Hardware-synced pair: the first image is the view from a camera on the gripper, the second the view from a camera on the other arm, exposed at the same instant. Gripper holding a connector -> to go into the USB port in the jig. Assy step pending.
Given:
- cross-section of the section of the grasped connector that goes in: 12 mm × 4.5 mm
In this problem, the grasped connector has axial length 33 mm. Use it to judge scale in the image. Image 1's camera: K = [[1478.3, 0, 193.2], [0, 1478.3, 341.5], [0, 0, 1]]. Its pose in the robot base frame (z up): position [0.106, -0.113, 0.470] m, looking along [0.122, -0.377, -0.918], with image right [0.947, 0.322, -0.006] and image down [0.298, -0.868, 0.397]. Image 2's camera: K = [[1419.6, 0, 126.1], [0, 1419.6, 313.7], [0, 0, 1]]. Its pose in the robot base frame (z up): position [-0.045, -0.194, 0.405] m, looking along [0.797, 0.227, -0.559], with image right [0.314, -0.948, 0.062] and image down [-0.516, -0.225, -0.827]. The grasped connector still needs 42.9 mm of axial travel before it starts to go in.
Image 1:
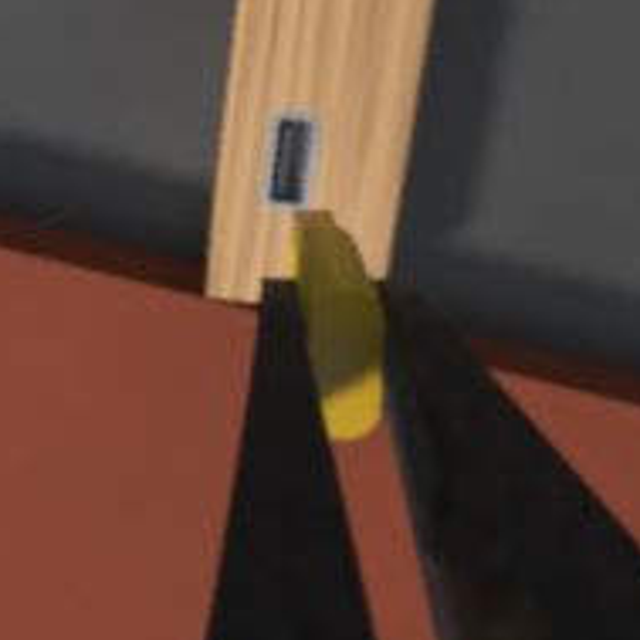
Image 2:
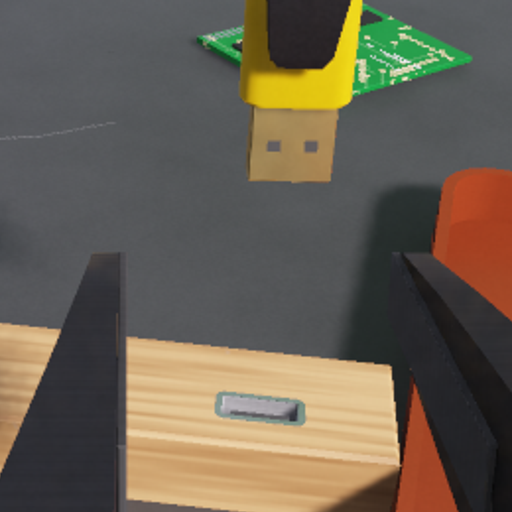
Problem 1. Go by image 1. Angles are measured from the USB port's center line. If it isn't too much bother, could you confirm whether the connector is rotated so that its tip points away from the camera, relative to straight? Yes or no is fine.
Yes
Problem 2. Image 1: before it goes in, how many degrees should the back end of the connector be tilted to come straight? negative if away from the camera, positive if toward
-1.9°
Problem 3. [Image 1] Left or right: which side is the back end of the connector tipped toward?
Right
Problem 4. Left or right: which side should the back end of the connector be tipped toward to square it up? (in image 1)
Left
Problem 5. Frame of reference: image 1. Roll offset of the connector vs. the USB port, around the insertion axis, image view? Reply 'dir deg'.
ccw 6.2
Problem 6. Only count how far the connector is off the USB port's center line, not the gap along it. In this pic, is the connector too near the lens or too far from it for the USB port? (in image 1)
Too near
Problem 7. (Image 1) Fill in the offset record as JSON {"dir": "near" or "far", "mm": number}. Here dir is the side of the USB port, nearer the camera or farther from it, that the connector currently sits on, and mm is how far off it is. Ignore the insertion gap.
{"dir": "near", "mm": 1.0}
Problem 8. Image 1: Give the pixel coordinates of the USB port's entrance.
[290, 162]
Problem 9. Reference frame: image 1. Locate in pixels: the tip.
[311, 259]
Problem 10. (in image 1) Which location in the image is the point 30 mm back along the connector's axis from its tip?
[340, 353]
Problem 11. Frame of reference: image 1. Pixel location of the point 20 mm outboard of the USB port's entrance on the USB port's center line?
[299, 205]
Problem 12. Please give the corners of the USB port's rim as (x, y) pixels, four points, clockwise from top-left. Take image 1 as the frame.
[279, 118], [313, 121], [302, 205], [268, 201]
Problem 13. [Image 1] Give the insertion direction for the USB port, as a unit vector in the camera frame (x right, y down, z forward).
[0.01, -0.40, 0.92]
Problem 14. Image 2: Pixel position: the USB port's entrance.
[260, 408]
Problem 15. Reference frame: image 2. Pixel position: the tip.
[287, 175]
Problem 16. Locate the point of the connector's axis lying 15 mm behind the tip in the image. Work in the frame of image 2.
[296, 79]
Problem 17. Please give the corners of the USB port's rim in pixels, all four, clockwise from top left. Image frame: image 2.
[222, 395], [298, 403], [298, 422], [221, 413]
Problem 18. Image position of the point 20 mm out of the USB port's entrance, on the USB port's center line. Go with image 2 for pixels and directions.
[275, 306]
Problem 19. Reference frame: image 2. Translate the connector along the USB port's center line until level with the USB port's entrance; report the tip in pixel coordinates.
[254, 408]
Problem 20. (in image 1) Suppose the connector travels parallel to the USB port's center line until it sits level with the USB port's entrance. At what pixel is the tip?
[291, 155]
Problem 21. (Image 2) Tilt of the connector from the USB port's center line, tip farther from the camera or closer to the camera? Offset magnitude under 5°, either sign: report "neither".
neither
